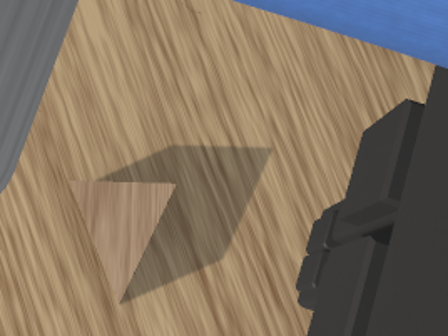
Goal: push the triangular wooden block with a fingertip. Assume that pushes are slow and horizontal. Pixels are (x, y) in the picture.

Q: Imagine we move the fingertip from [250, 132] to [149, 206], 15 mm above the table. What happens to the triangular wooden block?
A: It slides along with almost no turn.
